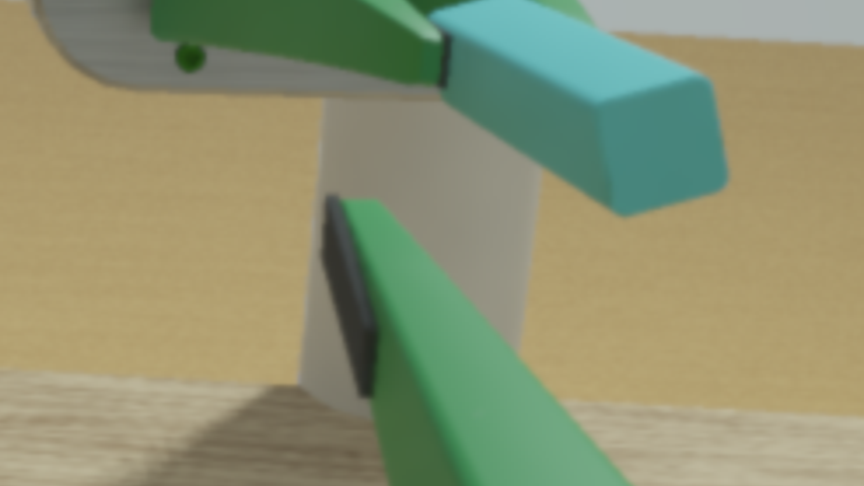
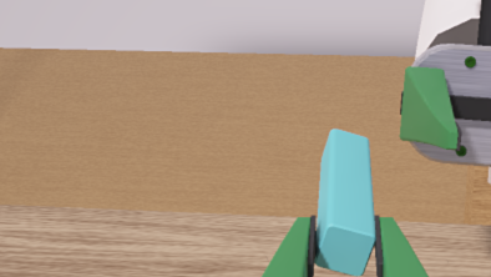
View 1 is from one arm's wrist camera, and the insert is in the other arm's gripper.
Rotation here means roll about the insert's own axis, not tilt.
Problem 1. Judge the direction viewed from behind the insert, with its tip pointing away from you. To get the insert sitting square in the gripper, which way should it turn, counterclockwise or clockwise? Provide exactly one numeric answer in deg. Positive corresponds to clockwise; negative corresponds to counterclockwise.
-17

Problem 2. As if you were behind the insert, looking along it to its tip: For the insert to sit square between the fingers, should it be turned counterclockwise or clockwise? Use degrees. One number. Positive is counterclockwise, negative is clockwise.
17

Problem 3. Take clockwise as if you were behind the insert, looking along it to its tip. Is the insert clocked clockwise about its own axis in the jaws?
yes

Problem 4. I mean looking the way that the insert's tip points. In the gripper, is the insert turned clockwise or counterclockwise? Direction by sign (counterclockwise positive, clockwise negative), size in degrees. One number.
-17

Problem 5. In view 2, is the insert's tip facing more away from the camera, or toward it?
away
